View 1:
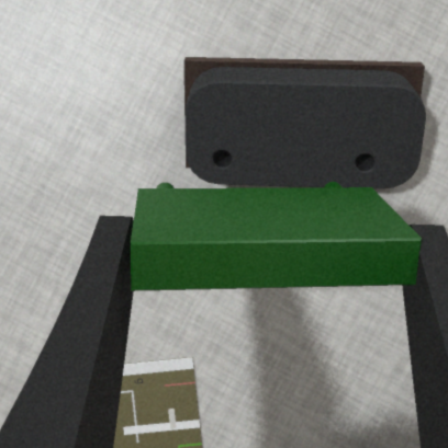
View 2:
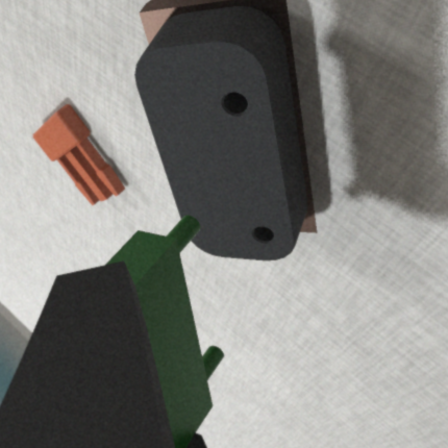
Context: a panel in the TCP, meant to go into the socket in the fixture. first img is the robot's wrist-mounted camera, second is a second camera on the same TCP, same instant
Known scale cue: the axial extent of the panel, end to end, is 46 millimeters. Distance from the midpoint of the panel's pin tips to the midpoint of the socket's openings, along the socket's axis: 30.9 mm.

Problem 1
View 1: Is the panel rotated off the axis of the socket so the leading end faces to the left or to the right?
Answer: left

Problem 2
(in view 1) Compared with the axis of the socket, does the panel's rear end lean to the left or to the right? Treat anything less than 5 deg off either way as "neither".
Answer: right

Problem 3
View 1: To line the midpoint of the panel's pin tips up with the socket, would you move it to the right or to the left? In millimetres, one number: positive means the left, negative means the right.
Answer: -13.0

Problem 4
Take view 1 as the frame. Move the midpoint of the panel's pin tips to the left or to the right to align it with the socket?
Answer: right

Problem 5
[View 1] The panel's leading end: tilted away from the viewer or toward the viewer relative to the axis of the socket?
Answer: away

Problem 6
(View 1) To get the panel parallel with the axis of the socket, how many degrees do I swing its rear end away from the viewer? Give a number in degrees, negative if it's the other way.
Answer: 8

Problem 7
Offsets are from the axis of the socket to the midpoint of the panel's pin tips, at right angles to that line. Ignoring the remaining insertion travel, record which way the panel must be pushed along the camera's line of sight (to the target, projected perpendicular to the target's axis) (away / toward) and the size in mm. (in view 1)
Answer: Away, 6.4 mm

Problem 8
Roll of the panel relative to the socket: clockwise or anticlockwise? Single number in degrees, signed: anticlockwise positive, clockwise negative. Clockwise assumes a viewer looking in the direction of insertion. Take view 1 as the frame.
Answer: -1

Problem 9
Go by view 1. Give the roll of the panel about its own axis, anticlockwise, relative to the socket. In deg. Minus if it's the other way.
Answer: -1

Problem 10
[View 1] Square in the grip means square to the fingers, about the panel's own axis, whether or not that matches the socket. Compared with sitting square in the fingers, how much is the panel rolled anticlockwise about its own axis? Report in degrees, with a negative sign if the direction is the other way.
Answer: -1
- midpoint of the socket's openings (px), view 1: (293, 161)
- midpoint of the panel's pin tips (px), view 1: (249, 190)
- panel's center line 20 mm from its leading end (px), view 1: (260, 217)
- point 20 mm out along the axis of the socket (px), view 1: (297, 190)
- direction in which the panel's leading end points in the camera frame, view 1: [-0.11, -0.24, 0.97]
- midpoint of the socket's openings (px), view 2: (250, 175)
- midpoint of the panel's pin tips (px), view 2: (205, 292)
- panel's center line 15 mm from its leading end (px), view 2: (176, 330)
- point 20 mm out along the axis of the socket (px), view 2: (228, 227)
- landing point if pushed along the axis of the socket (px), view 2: (240, 211)
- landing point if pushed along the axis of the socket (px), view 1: (251, 144)
